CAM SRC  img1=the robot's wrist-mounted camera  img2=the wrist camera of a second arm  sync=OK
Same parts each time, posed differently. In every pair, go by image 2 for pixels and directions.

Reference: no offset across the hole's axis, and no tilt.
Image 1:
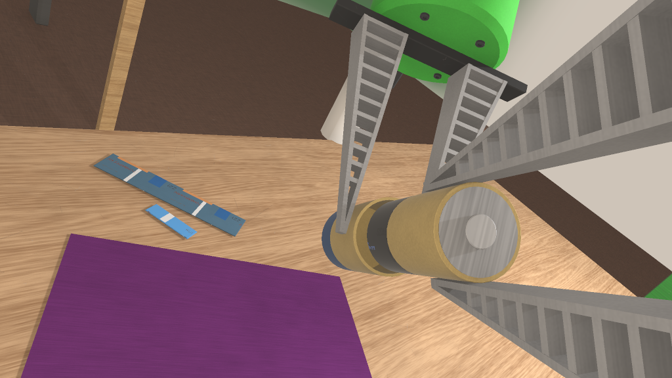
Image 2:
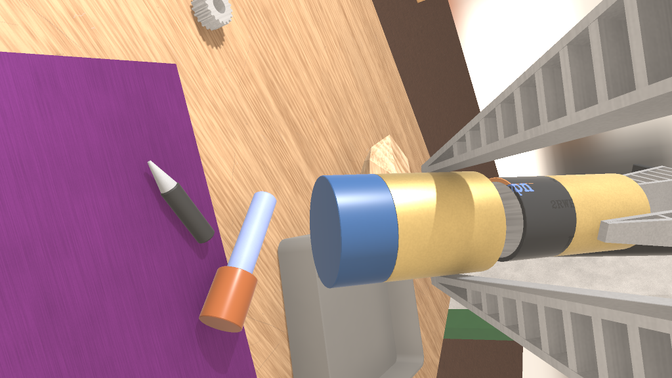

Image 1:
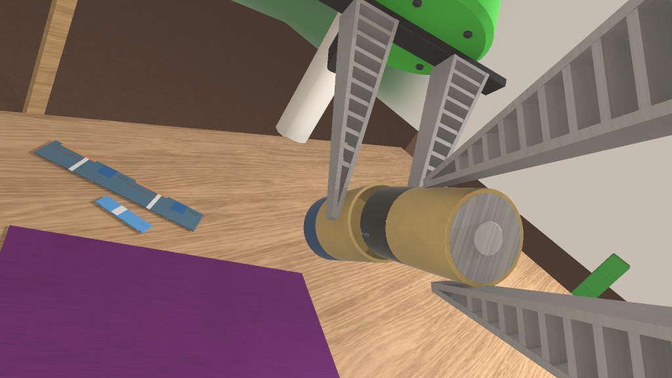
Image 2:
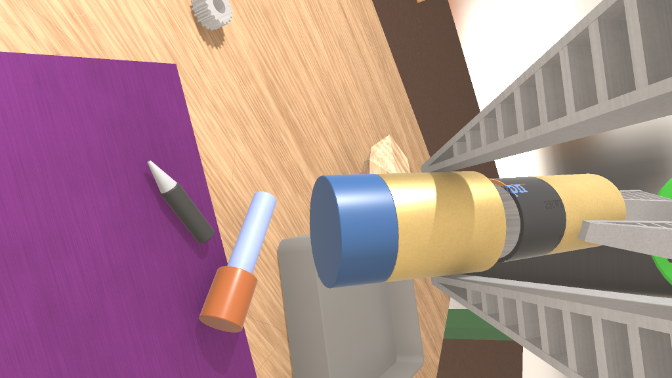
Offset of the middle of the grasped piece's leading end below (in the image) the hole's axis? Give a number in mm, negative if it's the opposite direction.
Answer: 0
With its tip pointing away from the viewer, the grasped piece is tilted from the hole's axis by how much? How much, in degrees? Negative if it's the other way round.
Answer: -8
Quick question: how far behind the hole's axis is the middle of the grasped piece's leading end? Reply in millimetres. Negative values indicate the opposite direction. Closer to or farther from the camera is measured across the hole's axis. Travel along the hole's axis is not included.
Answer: 1
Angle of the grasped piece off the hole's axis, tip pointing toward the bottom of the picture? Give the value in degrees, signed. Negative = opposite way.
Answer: 2
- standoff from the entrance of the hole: 8 mm

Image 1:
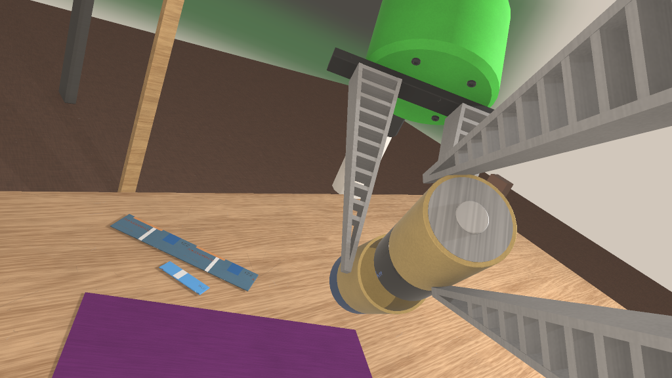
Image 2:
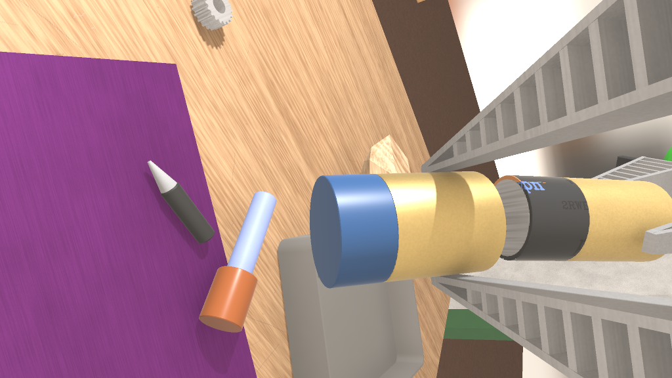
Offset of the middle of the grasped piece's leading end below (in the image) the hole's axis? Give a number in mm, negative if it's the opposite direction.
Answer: -1
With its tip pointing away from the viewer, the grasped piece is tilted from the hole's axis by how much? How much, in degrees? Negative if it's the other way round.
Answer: 7
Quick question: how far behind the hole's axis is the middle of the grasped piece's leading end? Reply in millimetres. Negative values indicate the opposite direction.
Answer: -3
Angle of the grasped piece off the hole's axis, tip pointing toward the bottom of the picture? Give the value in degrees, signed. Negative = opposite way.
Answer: -5
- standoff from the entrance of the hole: 13 mm

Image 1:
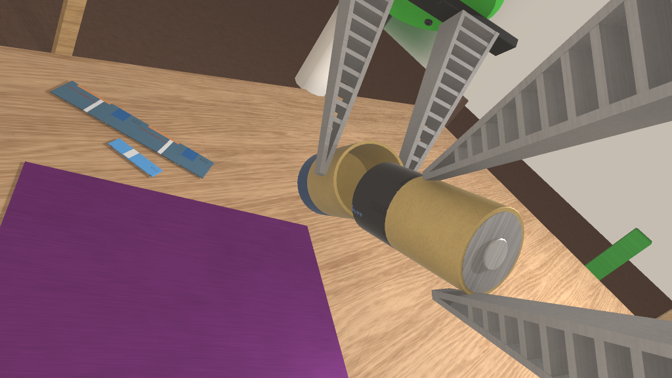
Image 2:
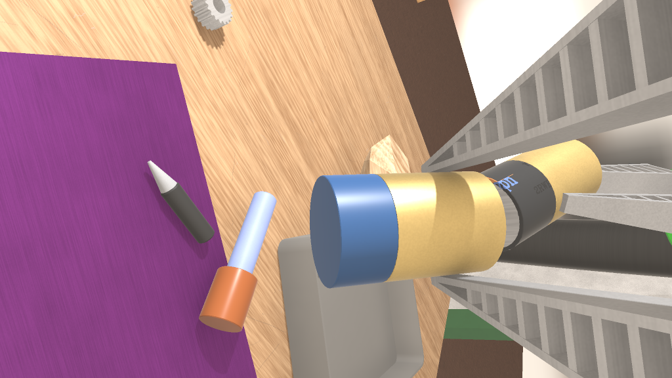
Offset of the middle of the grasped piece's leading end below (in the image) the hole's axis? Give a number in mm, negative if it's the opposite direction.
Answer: -2
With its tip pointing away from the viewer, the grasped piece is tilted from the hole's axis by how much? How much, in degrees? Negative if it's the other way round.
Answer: -12
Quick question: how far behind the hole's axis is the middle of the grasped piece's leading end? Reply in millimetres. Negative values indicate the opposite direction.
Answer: 8
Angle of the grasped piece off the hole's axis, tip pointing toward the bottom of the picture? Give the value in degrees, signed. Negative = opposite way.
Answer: 18
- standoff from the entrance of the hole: 12 mm

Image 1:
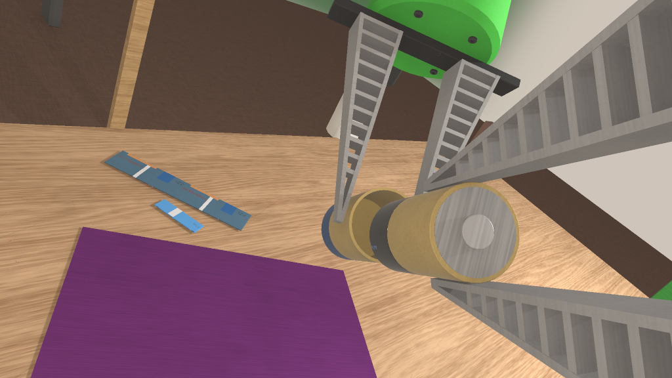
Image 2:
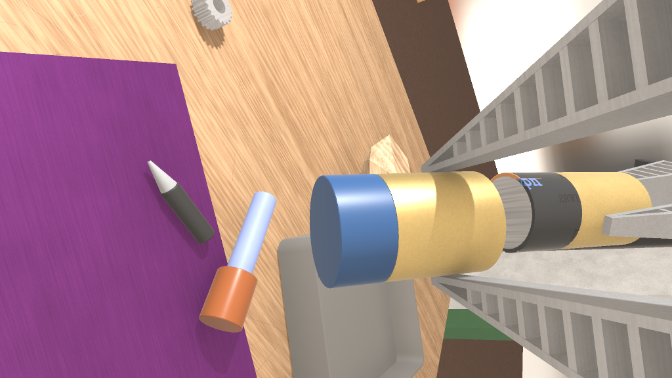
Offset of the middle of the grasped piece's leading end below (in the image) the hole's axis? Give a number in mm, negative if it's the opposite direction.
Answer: -3
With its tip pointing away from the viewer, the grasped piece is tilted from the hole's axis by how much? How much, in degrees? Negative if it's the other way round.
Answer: 0
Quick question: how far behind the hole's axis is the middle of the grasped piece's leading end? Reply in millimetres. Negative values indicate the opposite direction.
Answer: 5
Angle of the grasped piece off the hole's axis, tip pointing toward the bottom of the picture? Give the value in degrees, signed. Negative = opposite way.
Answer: -1
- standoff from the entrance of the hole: 20 mm
